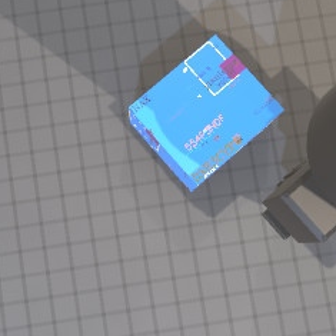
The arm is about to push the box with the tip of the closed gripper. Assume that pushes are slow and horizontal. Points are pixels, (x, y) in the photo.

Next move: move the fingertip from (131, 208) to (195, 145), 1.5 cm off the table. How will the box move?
It slides, and turns counterclockwise by about 5° (seen from above).
